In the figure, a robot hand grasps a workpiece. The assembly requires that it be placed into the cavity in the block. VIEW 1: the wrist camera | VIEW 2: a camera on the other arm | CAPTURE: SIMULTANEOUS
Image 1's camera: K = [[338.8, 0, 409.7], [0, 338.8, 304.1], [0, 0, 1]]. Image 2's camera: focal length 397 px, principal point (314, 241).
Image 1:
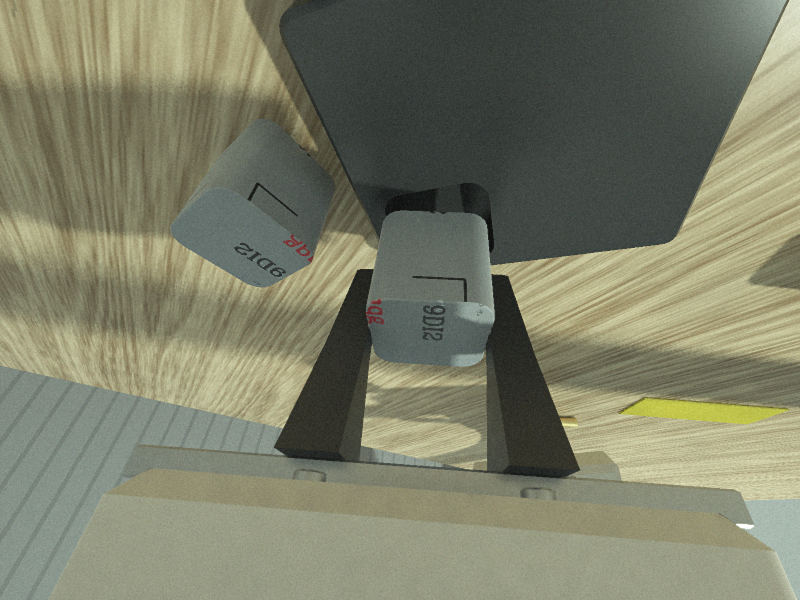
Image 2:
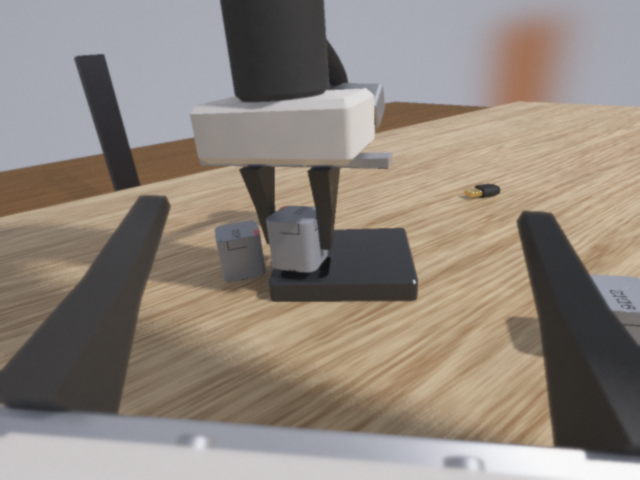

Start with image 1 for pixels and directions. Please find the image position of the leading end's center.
(433, 250)
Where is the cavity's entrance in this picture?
(441, 230)
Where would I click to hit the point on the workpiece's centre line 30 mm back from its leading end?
(428, 332)
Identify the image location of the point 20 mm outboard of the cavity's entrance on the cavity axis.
(440, 280)
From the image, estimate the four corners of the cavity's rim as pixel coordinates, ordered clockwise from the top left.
(378, 199), (487, 178), (495, 257), (407, 268)
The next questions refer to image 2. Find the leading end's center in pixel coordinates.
(300, 260)
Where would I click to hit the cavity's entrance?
(306, 266)
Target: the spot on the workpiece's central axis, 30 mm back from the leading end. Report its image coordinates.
(296, 216)
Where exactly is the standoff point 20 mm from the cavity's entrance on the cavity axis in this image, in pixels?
(303, 238)
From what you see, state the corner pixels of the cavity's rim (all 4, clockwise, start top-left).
(287, 256), (331, 255), (328, 278), (278, 279)
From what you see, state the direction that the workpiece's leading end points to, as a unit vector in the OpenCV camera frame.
[0.07, 0.92, 0.39]
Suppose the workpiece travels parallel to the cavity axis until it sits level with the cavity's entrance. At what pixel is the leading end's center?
(301, 268)
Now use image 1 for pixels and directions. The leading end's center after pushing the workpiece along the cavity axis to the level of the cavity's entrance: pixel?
(433, 237)
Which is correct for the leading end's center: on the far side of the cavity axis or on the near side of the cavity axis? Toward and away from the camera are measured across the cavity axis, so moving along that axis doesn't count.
Far side
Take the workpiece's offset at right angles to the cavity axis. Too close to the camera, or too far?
Too far.
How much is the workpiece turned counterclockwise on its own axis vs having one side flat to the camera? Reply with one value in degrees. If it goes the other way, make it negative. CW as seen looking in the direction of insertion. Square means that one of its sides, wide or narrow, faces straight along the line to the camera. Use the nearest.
0.3
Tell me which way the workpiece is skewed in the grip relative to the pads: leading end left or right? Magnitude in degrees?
Right, 0.4 deg
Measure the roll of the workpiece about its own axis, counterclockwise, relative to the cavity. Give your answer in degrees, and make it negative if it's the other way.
-14.4
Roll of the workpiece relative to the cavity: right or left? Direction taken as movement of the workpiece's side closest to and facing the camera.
Right
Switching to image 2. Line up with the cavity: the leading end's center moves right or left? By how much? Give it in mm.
Right, 3.4 mm
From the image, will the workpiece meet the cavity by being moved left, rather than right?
No
